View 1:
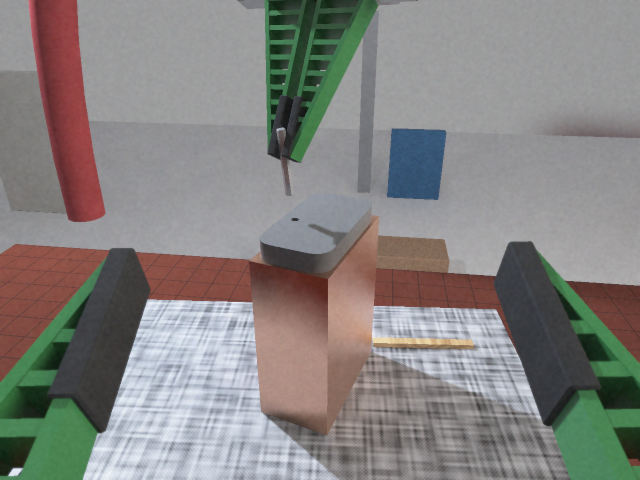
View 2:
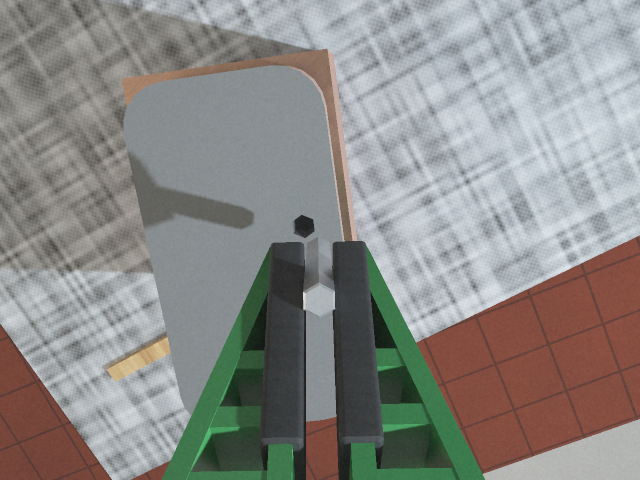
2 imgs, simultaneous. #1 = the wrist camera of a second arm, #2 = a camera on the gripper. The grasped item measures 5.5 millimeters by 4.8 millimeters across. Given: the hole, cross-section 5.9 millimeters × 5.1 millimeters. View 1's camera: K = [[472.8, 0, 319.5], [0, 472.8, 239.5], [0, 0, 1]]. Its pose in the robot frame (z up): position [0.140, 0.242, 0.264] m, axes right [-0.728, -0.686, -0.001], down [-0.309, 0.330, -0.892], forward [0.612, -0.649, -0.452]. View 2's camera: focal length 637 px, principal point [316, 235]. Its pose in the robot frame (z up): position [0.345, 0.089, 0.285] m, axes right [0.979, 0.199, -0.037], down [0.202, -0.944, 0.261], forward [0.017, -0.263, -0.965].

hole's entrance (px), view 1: [294, 219]
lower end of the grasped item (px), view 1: [289, 194]
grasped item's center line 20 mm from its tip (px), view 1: [285, 165]
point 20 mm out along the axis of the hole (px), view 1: [294, 190]
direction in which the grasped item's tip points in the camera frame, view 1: [0.09, 0.86, 0.51]
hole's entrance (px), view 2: [303, 226]
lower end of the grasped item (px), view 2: [318, 248]
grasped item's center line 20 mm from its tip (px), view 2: [318, 268]
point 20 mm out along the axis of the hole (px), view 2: [297, 250]
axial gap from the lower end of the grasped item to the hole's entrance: 16 mm
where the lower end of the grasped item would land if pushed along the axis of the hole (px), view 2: [320, 230]
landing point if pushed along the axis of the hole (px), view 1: [290, 217]
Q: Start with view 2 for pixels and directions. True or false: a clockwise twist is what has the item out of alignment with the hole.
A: True
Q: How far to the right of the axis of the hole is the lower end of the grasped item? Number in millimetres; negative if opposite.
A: 4
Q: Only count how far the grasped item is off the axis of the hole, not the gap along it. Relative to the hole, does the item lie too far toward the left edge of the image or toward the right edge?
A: It lies too far toward the right edge.
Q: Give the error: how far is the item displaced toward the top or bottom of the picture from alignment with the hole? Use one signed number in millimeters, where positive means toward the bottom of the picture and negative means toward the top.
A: +1 mm
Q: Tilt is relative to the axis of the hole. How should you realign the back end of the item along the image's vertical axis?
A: Tilt it down
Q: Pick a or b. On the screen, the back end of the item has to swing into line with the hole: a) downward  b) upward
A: a
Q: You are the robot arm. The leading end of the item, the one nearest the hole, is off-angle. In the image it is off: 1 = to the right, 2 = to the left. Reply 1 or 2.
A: 2
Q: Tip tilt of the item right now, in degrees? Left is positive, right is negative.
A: +2°
